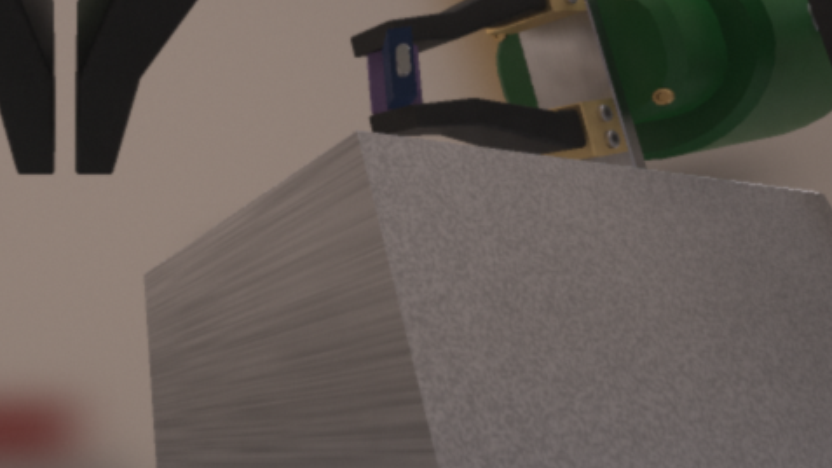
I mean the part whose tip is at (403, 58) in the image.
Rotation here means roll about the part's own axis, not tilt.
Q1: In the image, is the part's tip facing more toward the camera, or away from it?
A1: toward
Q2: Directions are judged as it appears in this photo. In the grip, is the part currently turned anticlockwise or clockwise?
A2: clockwise
